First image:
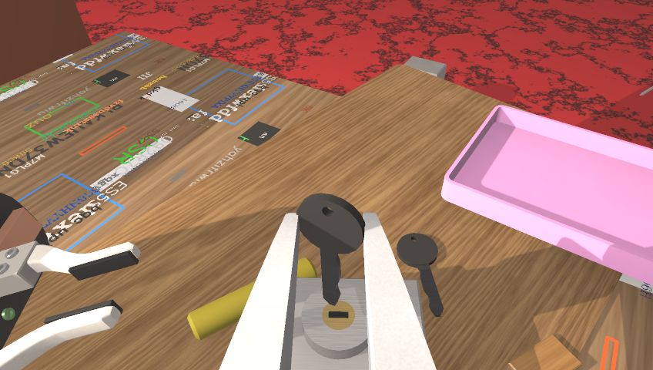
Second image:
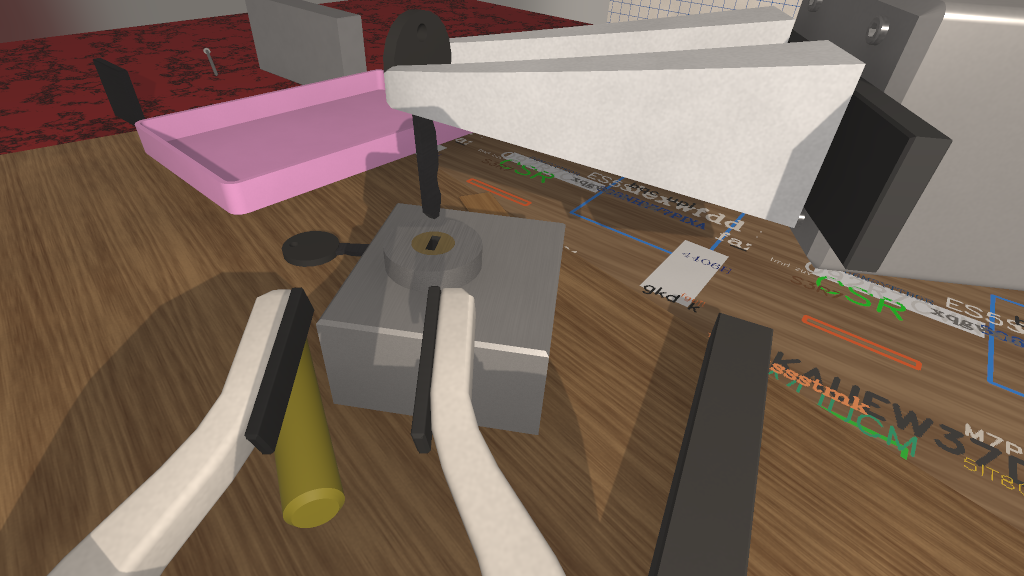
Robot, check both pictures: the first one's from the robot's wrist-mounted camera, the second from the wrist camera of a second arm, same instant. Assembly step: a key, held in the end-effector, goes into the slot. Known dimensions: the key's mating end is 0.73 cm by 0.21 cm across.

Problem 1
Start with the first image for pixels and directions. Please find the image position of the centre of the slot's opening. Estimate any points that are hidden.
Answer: (338, 314)

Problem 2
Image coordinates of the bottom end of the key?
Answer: (333, 302)

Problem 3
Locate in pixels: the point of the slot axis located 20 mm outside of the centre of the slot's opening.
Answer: (338, 286)

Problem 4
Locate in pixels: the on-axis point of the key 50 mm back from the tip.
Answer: (329, 207)

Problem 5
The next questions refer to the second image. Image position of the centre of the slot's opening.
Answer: (433, 242)

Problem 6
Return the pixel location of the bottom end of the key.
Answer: (434, 216)

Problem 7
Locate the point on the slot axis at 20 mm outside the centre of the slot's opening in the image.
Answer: (430, 183)

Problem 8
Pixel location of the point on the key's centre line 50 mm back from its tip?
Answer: (416, 29)

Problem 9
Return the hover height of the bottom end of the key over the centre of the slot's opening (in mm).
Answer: 10 mm

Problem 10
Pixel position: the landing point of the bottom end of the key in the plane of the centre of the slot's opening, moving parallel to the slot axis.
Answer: (435, 246)

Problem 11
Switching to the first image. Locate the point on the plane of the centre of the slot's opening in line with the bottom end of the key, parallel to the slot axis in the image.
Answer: (333, 317)

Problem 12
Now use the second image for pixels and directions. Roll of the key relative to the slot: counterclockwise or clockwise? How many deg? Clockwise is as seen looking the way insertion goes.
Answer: clockwise, 20°

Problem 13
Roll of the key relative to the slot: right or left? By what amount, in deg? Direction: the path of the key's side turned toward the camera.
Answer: left, 20°

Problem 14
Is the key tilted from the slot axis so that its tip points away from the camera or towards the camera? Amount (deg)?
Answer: 0°

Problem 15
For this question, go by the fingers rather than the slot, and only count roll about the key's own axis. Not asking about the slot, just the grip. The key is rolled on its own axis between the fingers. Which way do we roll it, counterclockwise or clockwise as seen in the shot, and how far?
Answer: Counterclockwise, 21°

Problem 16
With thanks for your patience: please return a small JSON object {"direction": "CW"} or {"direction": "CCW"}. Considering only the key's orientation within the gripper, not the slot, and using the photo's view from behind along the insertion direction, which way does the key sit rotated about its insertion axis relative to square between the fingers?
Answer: {"direction": "CW"}

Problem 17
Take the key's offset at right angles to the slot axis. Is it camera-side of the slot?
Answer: Yes.

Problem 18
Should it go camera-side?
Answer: No.

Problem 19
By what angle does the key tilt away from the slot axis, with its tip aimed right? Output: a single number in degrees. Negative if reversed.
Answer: +3

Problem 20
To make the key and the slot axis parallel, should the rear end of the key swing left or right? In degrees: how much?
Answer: right, 3°

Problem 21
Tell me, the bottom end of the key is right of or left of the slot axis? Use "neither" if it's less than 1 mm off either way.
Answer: neither

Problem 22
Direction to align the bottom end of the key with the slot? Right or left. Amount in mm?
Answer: left, 1 mm
